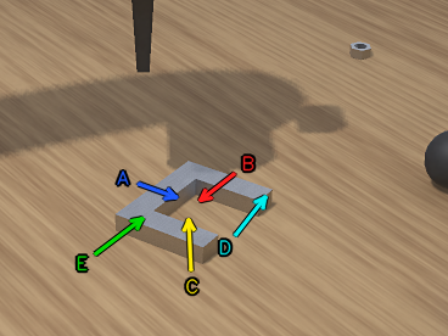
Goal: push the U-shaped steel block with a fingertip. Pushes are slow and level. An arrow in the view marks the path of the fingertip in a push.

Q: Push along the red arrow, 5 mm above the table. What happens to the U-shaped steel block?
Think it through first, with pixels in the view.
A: The push goes from [234, 174] to [200, 200].
In the view, it goes mostly left.
The center of mass is at [186, 206].
The push's line passes through the center of mass.
Pushing left, through the center of mass, slides it with almost no turn.
Answer: It slides along with almost no turn.
